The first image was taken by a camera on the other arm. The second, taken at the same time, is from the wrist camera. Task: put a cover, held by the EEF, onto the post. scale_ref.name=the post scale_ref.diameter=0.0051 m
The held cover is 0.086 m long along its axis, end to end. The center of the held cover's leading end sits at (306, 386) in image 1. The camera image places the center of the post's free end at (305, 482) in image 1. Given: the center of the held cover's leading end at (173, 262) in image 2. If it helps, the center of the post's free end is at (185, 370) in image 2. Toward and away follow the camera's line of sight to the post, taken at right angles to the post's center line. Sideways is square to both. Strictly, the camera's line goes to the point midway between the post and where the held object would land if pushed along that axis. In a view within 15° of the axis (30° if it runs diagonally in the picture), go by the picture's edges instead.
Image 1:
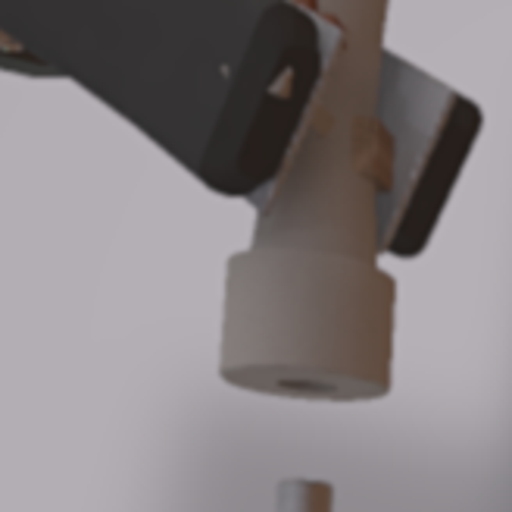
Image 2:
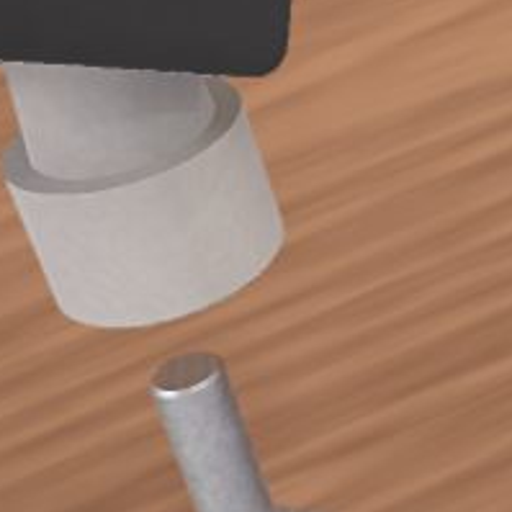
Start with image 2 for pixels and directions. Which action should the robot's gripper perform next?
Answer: Move the cover 1.6 mm left. Then slide it straight on.
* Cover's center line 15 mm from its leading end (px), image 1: (316, 235)
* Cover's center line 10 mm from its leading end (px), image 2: (128, 144)
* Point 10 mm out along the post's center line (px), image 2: (145, 259)
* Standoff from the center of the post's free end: 9.1 mm
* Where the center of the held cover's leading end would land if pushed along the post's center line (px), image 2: (208, 363)
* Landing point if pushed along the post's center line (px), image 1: (301, 480)
